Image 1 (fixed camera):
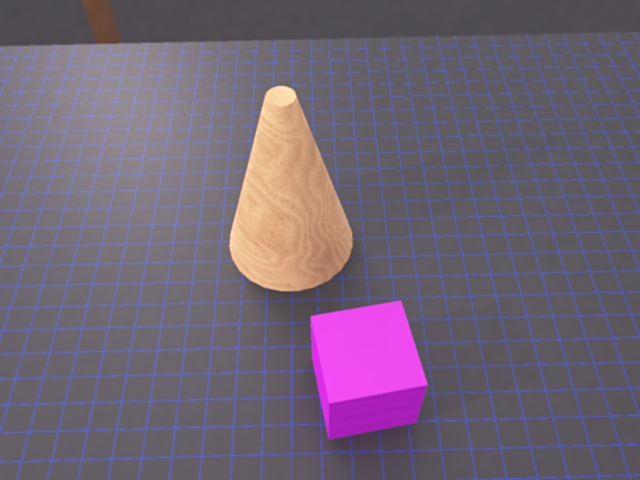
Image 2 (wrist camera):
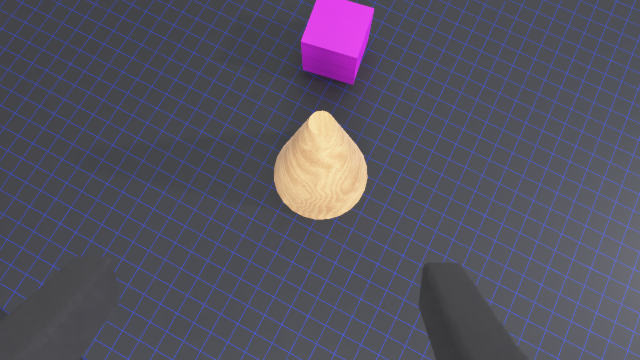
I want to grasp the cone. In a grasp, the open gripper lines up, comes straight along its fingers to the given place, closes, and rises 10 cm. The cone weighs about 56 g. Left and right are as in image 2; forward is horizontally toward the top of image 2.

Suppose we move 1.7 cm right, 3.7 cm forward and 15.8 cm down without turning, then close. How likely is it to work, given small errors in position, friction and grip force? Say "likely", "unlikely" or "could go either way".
unlikely

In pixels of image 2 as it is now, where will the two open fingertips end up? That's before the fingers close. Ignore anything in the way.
(277, 219) and (383, 220)

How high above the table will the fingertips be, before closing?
1.8 cm

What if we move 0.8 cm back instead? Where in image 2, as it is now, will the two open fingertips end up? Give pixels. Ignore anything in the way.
(112, 322) and (422, 327)
